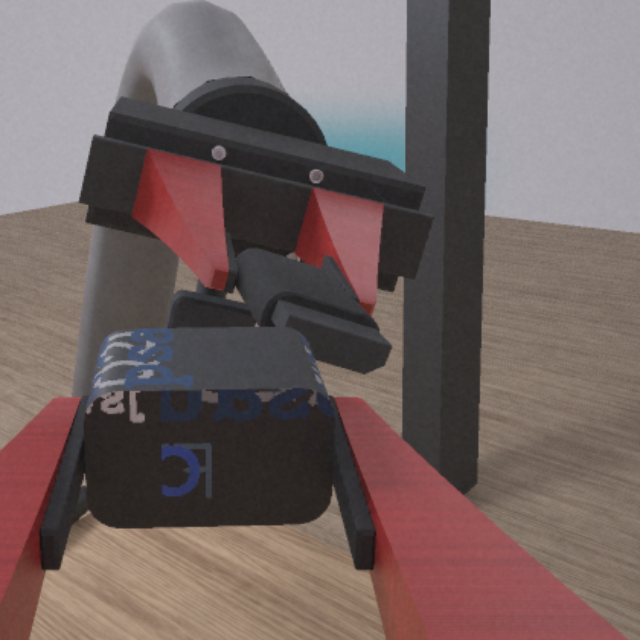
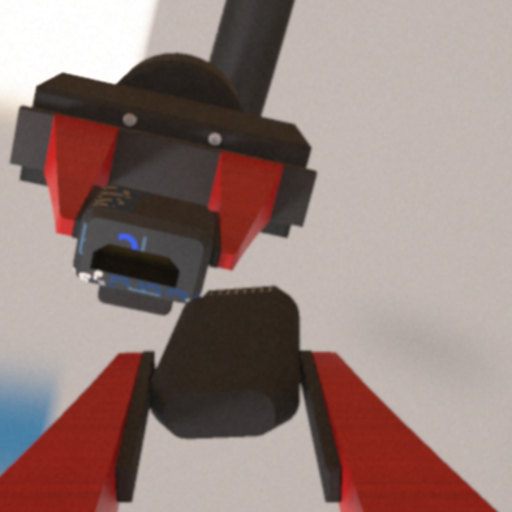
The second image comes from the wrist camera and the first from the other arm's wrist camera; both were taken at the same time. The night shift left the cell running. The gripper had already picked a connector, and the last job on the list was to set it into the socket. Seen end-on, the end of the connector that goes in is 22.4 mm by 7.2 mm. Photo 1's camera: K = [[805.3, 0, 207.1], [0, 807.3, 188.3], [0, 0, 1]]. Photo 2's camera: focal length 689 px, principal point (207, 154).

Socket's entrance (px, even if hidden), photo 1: (198, 371)
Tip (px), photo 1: (335, 347)
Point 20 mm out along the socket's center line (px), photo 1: (195, 325)
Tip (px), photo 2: (243, 302)
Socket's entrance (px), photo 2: (135, 264)
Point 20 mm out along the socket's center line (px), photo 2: (124, 296)
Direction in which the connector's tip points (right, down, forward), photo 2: [0.13, -0.16, 0.98]
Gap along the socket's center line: 18.7 mm
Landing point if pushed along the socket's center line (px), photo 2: (241, 271)
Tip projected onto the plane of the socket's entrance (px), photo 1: (356, 393)

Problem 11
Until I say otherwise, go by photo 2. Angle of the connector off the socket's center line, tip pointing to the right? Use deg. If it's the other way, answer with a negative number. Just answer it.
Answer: 6

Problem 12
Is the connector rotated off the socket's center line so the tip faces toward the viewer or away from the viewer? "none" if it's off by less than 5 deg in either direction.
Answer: none

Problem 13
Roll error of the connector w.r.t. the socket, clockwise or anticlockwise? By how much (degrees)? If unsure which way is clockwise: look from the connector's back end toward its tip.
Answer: Anticlockwise, 20 deg
